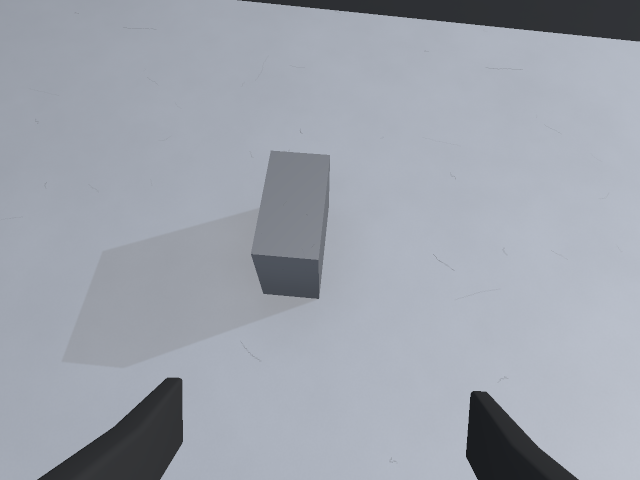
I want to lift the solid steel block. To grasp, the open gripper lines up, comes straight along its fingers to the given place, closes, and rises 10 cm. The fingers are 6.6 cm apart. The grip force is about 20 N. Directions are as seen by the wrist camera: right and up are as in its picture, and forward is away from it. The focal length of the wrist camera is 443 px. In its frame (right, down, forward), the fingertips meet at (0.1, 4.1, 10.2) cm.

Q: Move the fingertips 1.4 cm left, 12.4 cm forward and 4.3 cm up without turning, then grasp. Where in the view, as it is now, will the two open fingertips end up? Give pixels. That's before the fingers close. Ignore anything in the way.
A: (230, 233) and (358, 238)

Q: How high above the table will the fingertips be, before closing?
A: 1.0 cm

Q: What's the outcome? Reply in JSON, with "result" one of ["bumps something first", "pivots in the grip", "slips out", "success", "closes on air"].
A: {"result": "success"}
